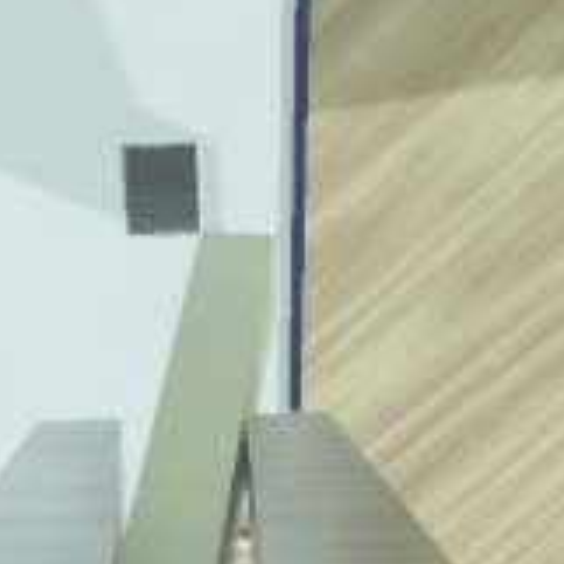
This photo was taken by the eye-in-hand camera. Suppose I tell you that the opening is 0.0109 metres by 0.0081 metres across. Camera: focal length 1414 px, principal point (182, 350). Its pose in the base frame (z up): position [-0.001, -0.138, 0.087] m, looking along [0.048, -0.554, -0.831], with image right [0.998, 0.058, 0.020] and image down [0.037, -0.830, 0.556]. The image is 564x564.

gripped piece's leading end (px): (238, 274)
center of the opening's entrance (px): (162, 191)
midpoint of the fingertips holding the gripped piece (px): (183, 437)
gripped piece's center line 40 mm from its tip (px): (180, 554)
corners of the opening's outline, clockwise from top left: (123, 147), (198, 144), (200, 233), (128, 236)
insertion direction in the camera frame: [-0.02, -0.56, 0.83]
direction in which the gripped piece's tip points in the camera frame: [0.15, -0.63, 0.77]
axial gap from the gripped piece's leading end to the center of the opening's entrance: 10.7 mm
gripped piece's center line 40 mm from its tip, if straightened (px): (264, 524)
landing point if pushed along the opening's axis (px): (233, 225)

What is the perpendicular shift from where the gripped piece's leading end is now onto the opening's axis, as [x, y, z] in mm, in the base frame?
[-8.1, 3.8, 0.0]

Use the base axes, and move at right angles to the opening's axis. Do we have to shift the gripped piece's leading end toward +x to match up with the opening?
no

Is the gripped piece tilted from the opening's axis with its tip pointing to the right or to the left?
right

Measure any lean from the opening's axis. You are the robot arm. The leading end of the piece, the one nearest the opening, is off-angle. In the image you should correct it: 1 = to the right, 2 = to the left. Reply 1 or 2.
2

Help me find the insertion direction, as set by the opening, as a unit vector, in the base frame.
[0.00, 0.00, -1.00]

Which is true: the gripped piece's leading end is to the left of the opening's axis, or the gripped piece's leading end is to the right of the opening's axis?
right

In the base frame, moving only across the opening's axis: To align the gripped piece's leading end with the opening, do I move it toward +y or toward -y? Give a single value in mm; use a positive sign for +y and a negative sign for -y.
3.8

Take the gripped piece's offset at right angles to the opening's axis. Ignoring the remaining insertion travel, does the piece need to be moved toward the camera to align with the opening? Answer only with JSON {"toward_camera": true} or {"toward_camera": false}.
{"toward_camera": true}

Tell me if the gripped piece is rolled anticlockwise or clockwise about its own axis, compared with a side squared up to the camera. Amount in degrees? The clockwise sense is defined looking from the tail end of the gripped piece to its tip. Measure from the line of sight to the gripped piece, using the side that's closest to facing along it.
anticlockwise, 10°

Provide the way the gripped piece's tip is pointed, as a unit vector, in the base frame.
[0.16, 0.10, -0.98]

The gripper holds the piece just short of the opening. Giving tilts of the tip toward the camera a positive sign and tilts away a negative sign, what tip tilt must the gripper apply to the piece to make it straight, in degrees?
-5°

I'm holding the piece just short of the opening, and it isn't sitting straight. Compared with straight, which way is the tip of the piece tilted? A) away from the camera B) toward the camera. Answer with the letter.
B
